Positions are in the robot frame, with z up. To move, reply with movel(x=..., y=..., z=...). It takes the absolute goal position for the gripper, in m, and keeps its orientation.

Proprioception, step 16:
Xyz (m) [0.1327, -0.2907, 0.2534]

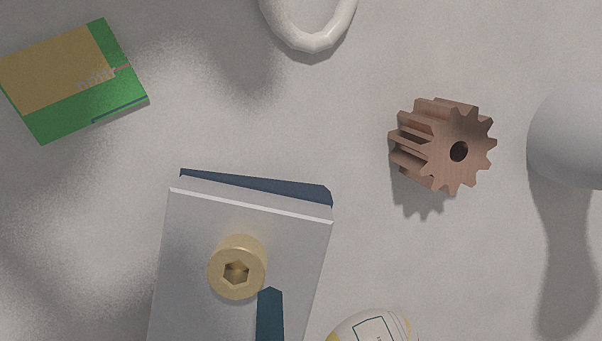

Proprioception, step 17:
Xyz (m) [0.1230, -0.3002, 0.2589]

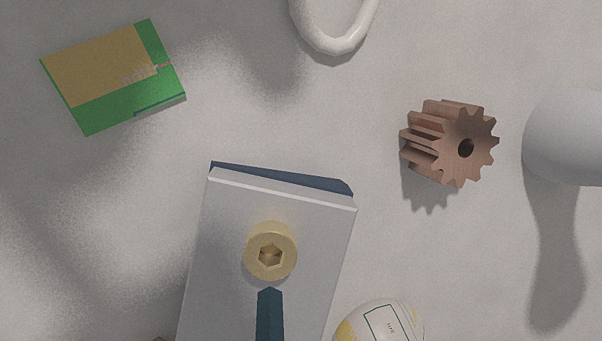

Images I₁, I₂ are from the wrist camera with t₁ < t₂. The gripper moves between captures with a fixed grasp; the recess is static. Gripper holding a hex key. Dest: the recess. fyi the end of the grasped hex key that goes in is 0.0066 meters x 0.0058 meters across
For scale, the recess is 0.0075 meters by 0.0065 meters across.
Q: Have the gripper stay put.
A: movel(x=0.1230, y=-0.3002, z=0.2589)
